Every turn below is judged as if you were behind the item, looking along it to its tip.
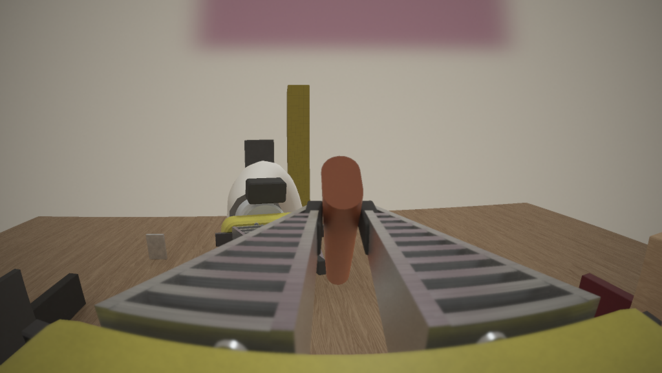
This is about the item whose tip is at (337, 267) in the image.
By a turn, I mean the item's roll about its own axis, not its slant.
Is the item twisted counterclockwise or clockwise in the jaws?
Counterclockwise
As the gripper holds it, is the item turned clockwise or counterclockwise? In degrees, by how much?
Counterclockwise, 5°
